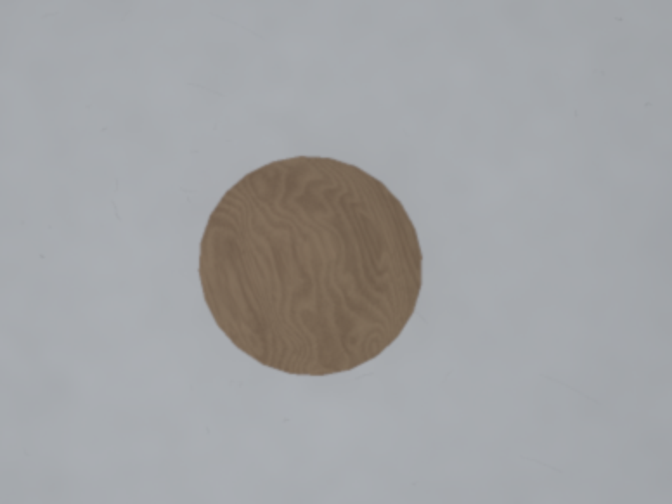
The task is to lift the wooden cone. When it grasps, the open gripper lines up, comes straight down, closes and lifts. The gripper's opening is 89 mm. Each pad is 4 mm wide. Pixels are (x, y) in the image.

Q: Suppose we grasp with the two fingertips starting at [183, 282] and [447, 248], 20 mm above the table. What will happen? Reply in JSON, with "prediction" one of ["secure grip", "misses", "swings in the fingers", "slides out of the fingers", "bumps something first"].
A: {"prediction": "slides out of the fingers"}
